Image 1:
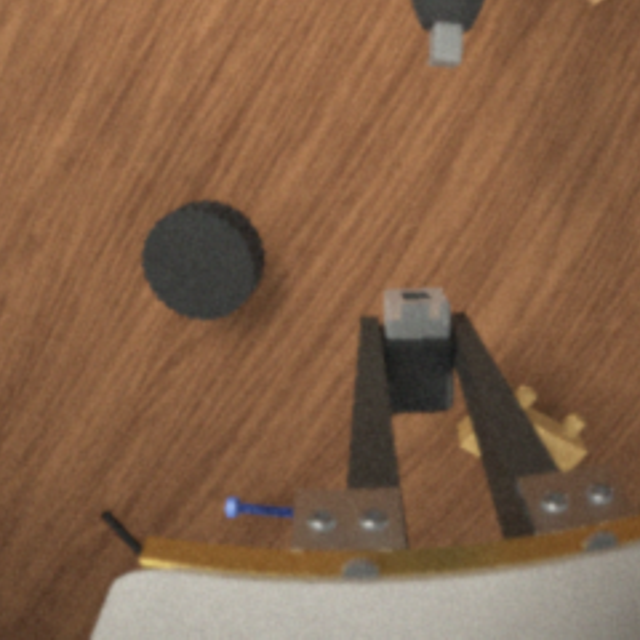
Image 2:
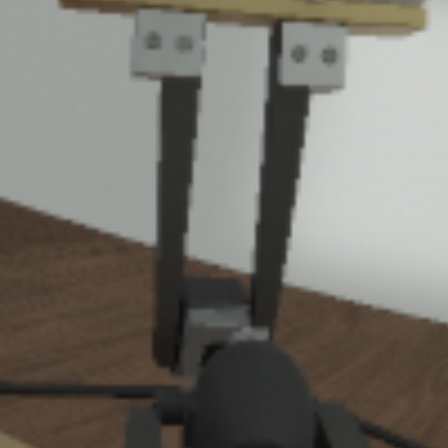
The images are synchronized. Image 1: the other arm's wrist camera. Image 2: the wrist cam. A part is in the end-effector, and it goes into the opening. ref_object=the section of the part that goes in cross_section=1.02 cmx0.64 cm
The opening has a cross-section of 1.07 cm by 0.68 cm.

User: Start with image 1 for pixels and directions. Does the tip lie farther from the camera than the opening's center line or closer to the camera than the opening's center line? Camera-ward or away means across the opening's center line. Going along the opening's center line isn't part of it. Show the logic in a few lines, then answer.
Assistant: Image 1: tip at (445, 64), opening at (415, 295)
Image 2: tip at (245, 350), opening at (215, 360)
Let g be the gap along the axis, d the offset away from image 1's camera, and s the offset to the right in image 1
s ≈ 7.4 mm
In image 1 it looks 50.2 mm out along the axis: 0.98 g + 0.21 d = 50.2
In image 2 it looks -0.8 mm out along the axis: 0.45 g + 0.81 d - 0.37 s = -0.8
Solving: g = 57.6 mm, d = -29.6 mm
Final answer: closer
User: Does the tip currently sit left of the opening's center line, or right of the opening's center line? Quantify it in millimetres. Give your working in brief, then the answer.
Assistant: Tip at (445, 64), opening at (415, 295)
Gap along the axis ≈ 57.7 mm
Pushed straight in, it lands at (446, 322)
Its miss has a component of 30.8 px right
Scale that way ≈ 4.15 px/mm
Offset = 30.8 / 4.15 = 7.4 mm
Final answer: 7.4 mm right
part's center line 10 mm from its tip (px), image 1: (446, 20)
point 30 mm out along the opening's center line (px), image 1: (416, 185)
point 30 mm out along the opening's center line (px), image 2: (227, 419)
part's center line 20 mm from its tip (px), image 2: (250, 399)
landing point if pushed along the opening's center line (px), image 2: (217, 246)
